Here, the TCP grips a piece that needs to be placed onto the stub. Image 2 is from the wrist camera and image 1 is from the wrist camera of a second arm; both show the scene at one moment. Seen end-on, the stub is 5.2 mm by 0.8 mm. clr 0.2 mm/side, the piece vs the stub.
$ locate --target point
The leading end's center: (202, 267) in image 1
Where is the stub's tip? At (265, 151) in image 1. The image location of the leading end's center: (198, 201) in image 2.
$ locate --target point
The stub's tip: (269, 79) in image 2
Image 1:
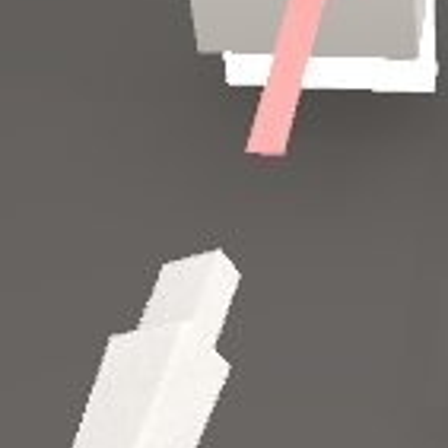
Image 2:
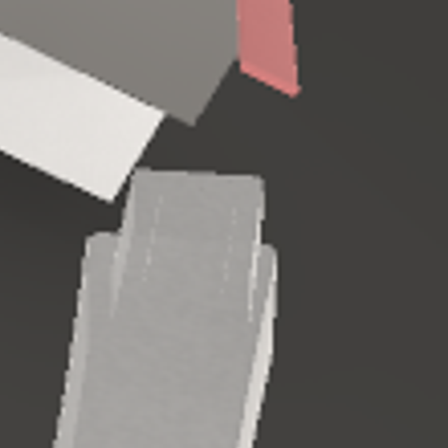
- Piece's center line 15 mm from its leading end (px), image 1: (167, 360)
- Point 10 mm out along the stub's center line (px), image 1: (250, 202)
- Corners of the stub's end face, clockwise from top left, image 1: (246, 148), (283, 150), (283, 154), (247, 152)
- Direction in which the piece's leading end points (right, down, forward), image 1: [0.19, -0.62, 0.76]
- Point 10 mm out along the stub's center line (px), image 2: (273, 137)
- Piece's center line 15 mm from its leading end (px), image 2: (178, 310)
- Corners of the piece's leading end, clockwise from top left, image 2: (134, 166), (264, 174), (261, 235), (133, 227)
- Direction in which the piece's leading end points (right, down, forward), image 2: [0.13, -0.58, 0.81]
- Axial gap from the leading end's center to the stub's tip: 19.1 mm
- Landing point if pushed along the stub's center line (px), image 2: (196, 84)
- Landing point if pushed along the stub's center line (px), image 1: (232, 166)
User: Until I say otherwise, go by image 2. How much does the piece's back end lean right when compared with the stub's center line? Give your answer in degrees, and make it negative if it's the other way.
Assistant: -5
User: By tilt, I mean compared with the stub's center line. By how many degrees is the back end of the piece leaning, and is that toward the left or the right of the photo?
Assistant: 5°, toward the left.
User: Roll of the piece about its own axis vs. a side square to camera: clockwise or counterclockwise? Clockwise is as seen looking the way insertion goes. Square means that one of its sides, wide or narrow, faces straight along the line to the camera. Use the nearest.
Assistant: Counterclockwise
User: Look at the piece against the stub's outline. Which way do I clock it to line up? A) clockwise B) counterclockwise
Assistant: A
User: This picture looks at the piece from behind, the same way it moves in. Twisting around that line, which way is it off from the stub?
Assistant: Counterclockwise.
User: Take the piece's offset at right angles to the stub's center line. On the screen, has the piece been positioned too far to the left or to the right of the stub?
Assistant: It has been positioned too far to the left.
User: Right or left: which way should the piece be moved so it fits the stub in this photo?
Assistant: right
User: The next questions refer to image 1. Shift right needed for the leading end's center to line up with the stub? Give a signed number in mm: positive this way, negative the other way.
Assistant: 3.8
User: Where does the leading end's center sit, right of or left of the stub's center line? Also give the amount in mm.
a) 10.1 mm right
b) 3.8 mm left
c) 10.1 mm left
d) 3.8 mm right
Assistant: b
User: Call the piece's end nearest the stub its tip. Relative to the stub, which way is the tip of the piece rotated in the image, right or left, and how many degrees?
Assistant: Right, 4 degrees
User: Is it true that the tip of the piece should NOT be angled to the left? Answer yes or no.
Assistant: no
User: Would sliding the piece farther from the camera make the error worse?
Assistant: Yes
